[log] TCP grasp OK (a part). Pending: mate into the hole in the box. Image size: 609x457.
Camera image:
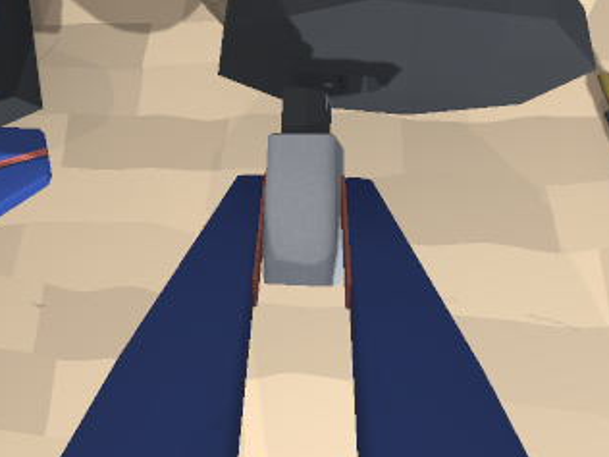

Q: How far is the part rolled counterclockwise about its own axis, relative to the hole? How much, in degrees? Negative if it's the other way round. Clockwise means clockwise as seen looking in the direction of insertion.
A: -3.0
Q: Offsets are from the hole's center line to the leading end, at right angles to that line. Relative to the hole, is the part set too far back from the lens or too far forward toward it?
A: Too far forward toward the lens, 8.0 mm.
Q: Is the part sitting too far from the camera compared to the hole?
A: No
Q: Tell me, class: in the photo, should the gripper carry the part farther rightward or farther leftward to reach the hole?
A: It should carry it farther rightward.
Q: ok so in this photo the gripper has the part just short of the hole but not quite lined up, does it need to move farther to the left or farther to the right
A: farther to the right
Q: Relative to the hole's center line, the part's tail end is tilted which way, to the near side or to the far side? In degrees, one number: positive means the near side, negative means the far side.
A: -1.3
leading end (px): (308, 95)
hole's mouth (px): (358, 84)
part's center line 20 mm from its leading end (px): (306, 180)
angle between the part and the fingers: 41.0°
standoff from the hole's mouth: 5.4 mm
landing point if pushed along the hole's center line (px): (309, 74)
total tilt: 1.7°
